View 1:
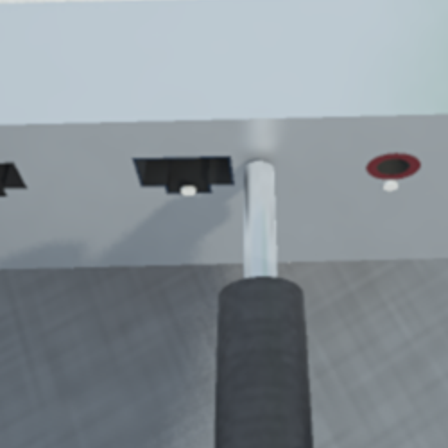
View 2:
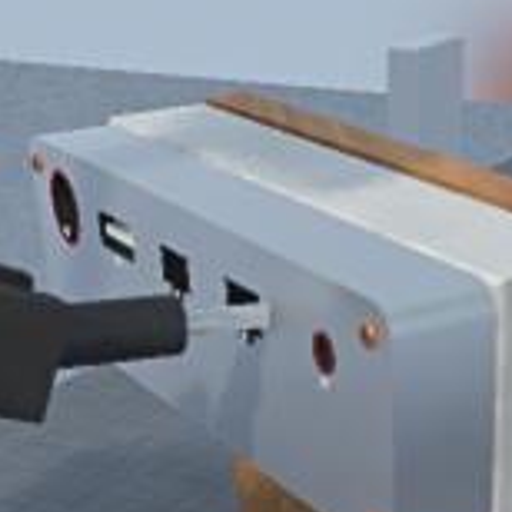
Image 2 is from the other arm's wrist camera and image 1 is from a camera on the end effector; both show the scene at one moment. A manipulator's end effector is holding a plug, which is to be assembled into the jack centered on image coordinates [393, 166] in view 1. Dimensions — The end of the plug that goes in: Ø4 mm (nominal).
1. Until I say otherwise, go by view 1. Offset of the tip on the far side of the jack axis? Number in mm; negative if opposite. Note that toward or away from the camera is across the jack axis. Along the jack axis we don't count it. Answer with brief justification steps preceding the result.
View 1: tip at (258, 166), jack at (393, 166)
View 2: tip at (268, 314), jack at (323, 352)
Let g be the gap along the axis, d the offset away from view 1's camera, and s the offset to the right in view 1
s ≈ -18.2 mm
In view 1 it looks -1.7 mm out along the axis: 0.88 g + 0.47 d + 0.04 s = -1.7
In view 2 it looks -8.5 mm across the axis (down is positive): 0.94 d + 0.34 s = -8.5
Solving: g = 0.2 mm, d = -2.5 mm
=> -2.5
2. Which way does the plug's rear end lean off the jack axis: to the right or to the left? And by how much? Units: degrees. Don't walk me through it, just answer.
right, 2°
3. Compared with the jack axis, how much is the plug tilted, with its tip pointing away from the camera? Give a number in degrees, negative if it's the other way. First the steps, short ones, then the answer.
If it were straight, the plug would be seen about 61° from end-on
It's seen about 55° from end-on
Its rear end leans 61 - 55 = 6° nearer to the camera, so its tip points further from the camera
=> 6
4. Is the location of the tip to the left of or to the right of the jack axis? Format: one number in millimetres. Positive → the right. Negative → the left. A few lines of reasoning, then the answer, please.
Tip at (258, 166), jack at (393, 166)
Gap along the axis ≈ 0.3 mm
Pushed straight in, it lands at (258, 164)
Its miss has a component of 134.4 px to the left
Scale that way ≈ 7.4 px/mm
Offset = 134.4 / 7.4 = 18.2 mm
=> -18.2
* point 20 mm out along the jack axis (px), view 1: (412, 321)
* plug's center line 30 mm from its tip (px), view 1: (263, 410)
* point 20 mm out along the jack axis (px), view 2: (214, 379)
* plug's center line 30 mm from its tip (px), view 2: (108, 331)
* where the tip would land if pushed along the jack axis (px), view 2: (269, 314)
